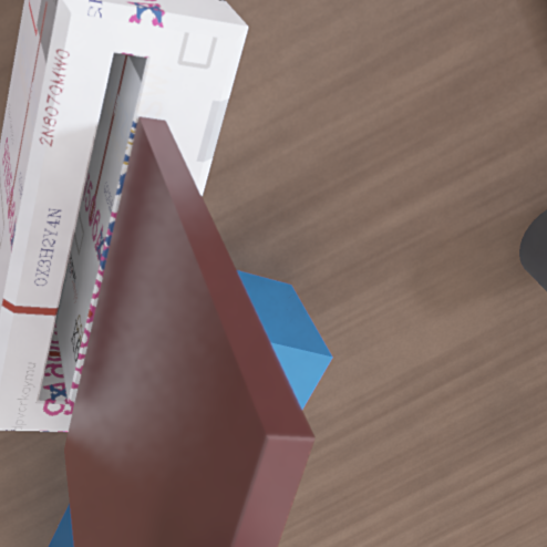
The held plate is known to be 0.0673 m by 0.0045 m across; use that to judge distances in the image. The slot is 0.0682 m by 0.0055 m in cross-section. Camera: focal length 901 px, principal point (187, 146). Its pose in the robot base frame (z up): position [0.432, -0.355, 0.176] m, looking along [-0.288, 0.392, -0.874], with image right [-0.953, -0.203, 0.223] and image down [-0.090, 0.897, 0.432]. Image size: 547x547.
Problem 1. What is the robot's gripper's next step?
Swing the held plate's back end 3° away from the camera, pivoting on its leading end. Shift the held plate 1.6 mm left and 10.6 mm toward the camera. Then guide it straight in.

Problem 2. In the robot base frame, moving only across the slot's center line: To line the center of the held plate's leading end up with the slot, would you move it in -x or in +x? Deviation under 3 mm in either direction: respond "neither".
+x

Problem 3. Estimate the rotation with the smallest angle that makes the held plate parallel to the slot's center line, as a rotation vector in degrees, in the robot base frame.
[-2, -2, 0]

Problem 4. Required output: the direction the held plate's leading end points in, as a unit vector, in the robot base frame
[-0.04, 0.04, -1.00]

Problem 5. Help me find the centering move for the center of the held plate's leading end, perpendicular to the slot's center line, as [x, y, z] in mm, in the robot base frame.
[5.3, -9.3, 0.0]
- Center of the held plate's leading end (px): (111, 296)
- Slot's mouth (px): (88, 243)
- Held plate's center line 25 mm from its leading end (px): (131, 387)
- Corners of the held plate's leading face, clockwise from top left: (138, 115), (165, 119), (87, 450), (63, 448)
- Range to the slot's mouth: 15.4 cm
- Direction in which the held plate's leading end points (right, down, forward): [-0.19, -0.39, 0.90]
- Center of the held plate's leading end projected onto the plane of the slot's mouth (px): (110, 291)
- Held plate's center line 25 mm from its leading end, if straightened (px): (136, 392)
